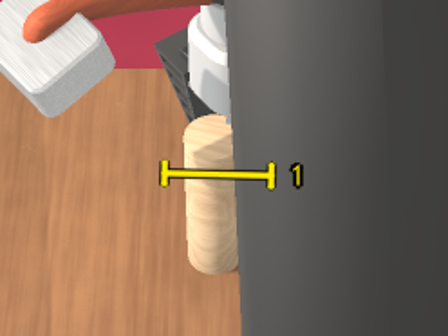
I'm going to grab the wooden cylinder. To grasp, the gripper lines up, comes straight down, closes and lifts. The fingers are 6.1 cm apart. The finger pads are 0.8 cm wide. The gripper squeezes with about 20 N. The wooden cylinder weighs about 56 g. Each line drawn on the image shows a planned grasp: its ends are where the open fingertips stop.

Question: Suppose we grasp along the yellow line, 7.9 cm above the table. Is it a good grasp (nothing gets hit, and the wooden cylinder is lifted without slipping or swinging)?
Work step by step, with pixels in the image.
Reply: Open fingertips: (164, 173) and (271, 175)
Way in: clear.
The fingers overlap it by 2.7 cm from their tips.
Width at the pads: 3.3 cm
Once gripped, the pads press on it head-on.
Weight: about 56 g
Center of mass: (214, 198), 0.4 cm horizontally from the middle of where it's gripped
The pads can hold that.
Answer: Yes
